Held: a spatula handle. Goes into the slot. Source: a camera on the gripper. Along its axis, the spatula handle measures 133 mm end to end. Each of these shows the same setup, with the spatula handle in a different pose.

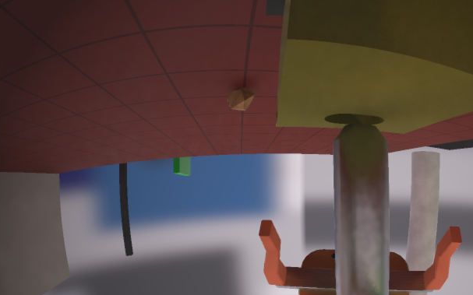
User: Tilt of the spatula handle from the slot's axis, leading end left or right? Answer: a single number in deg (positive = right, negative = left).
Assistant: -1
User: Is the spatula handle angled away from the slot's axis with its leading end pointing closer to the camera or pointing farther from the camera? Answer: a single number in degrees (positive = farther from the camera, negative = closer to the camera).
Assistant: 4
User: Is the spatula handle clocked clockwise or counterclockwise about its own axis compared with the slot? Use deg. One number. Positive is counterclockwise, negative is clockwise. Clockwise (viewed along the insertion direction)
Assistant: 0
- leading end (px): (360, 127)

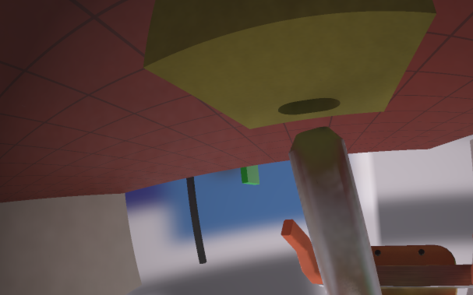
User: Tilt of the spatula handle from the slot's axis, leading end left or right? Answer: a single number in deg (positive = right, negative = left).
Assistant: -8
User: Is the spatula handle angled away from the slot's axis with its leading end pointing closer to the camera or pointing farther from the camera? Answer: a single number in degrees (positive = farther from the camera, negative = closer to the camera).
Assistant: 2
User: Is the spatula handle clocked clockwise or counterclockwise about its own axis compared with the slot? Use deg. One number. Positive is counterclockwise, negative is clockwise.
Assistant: 0
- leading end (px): (312, 132)

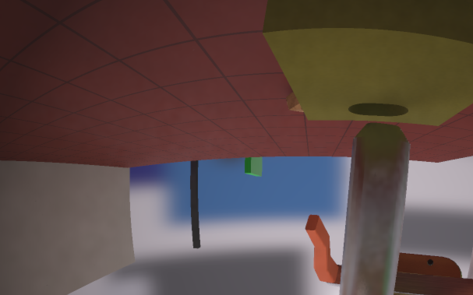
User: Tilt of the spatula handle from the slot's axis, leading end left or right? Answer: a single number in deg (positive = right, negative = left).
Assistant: 4
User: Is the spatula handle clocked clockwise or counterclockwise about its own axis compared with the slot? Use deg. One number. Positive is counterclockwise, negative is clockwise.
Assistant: 0
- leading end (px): (383, 126)

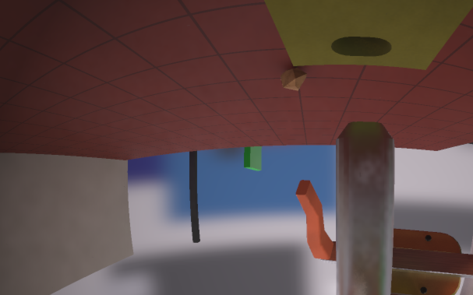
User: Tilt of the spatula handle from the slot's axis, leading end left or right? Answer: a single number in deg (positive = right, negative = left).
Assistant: 0
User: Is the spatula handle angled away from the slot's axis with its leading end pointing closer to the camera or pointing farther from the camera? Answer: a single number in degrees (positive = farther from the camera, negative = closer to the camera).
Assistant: 0
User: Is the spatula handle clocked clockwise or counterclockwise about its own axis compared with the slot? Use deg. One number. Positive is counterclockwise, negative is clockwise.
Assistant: 0
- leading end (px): (365, 124)

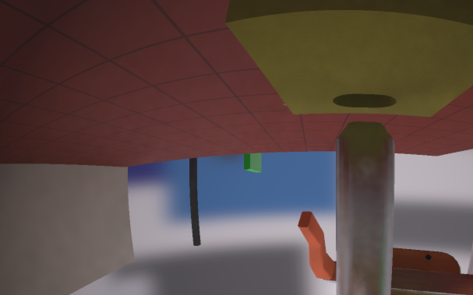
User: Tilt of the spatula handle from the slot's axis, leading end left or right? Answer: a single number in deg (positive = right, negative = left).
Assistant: 0
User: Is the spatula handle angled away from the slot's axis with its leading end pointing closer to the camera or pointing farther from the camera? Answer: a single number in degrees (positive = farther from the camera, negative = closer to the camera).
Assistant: 0
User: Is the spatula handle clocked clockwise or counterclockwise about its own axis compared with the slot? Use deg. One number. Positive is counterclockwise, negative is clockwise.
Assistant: 0
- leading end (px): (365, 124)

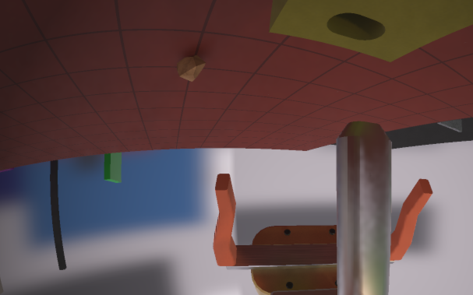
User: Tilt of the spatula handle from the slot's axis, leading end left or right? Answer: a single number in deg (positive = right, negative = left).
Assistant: 0
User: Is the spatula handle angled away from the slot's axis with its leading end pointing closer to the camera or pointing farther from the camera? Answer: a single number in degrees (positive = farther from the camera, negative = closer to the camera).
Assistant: 0
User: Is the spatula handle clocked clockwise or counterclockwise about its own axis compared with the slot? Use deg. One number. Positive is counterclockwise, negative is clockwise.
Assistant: 2
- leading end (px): (364, 124)

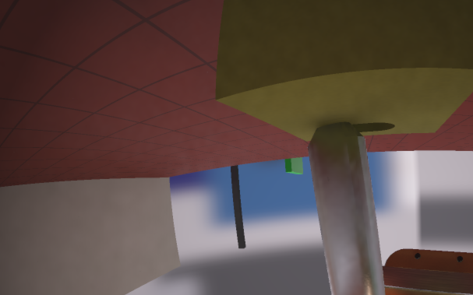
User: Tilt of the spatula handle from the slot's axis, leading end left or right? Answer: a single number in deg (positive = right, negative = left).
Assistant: -5
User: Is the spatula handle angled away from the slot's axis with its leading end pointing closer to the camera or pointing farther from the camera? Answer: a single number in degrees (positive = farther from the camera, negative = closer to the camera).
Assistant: 0
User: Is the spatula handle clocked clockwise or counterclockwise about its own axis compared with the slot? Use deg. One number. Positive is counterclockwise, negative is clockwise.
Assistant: 10
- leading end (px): (333, 126)

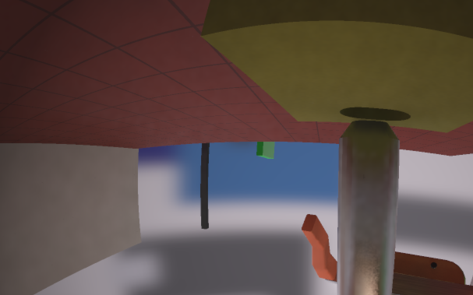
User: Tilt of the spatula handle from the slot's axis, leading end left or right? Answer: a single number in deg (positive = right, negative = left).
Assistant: -2
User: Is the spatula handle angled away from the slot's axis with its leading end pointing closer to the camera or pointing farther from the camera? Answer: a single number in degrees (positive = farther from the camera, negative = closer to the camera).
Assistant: -1
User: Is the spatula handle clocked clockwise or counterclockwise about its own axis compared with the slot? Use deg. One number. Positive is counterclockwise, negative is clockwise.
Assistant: -2
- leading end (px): (369, 122)
